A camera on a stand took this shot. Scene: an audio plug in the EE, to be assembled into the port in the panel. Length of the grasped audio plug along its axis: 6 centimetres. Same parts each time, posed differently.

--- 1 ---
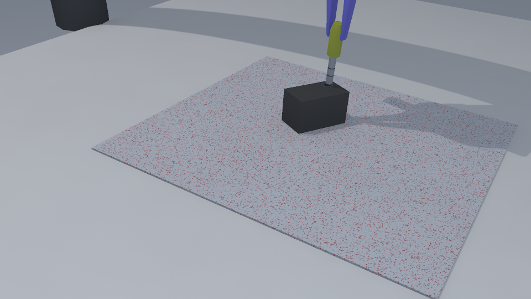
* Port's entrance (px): (327, 84)
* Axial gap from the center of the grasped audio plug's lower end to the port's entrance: 2 mm

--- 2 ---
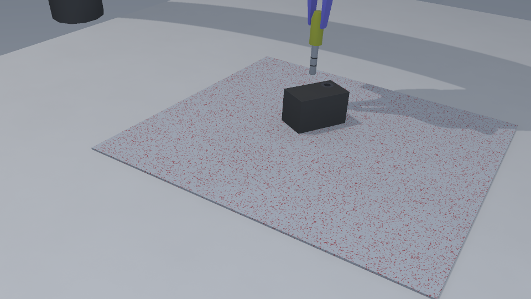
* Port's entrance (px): (327, 84)
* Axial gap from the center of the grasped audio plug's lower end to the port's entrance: 2 mm
